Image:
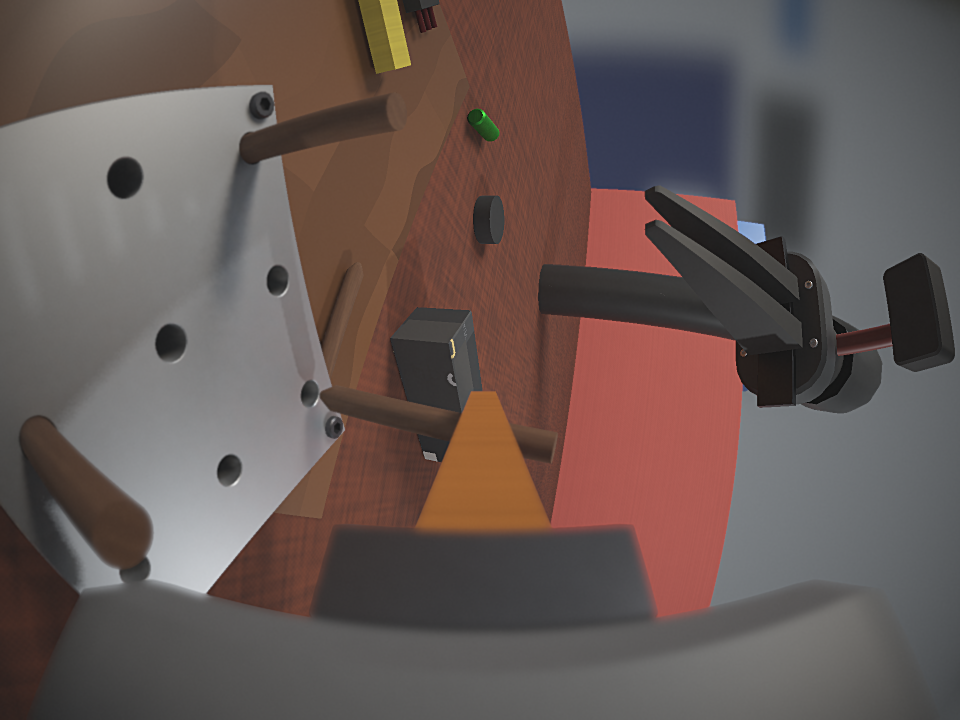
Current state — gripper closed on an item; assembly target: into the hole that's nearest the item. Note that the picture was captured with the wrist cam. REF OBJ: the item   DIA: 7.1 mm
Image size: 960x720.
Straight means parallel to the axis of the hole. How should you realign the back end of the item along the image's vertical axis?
Tilt it up
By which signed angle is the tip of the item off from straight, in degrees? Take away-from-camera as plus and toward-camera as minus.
-3°
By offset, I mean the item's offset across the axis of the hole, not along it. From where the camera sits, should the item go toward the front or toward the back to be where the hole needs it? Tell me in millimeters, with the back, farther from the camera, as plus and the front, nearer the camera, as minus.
-1 mm
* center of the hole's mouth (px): [310, 393]
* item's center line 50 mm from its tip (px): [500, 437]
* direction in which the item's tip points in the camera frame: [-0.95, -0.16, 0.27]
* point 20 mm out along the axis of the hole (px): [369, 405]
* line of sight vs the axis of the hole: 49 degrees
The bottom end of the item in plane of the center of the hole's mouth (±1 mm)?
no
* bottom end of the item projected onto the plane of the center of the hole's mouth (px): [313, 393]
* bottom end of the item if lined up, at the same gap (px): [319, 395]
